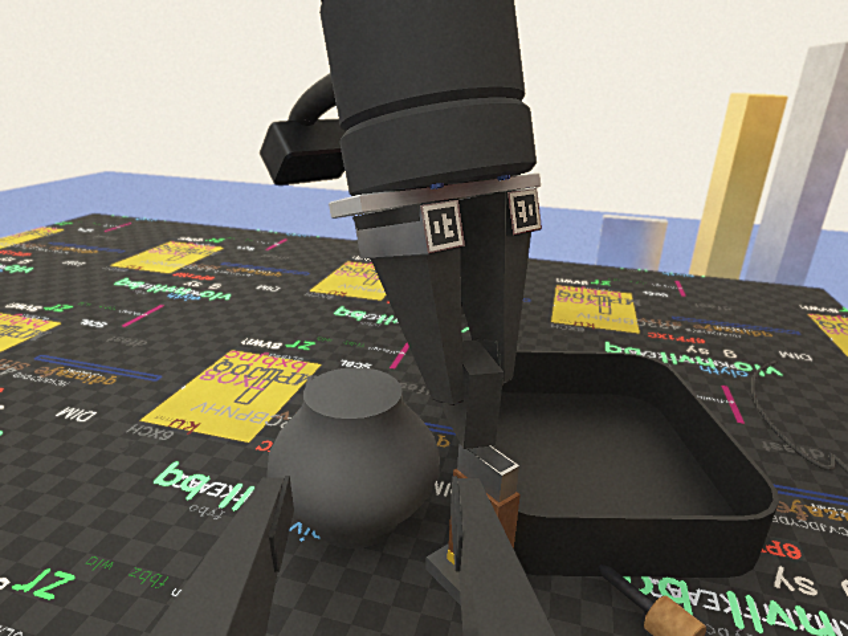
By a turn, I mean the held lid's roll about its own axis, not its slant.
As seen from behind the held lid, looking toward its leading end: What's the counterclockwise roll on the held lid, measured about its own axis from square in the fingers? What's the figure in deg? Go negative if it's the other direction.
-25
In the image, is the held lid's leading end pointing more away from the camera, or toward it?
Away
